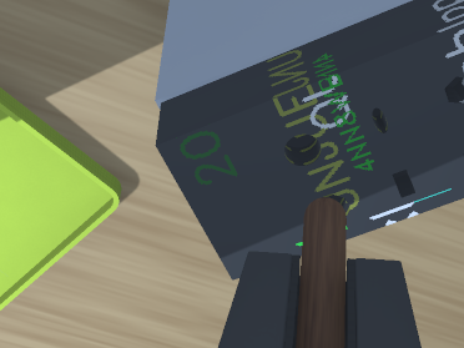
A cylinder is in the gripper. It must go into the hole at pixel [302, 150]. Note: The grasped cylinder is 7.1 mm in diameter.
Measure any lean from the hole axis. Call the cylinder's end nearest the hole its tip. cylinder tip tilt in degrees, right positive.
13
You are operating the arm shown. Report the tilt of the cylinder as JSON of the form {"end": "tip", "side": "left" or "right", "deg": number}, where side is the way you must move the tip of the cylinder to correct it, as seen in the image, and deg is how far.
{"end": "tip", "side": "left", "deg": 13}
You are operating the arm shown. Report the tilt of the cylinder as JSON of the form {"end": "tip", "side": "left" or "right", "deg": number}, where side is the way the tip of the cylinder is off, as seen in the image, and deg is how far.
{"end": "tip", "side": "right", "deg": 13}
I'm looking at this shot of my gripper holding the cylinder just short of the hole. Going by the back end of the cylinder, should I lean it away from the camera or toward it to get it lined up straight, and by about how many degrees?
Toward the camera, 16°
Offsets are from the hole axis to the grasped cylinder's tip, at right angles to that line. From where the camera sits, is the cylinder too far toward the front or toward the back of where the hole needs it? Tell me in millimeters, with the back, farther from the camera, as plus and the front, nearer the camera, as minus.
-13 mm
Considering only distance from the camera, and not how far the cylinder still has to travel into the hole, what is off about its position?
It is too close to the camera
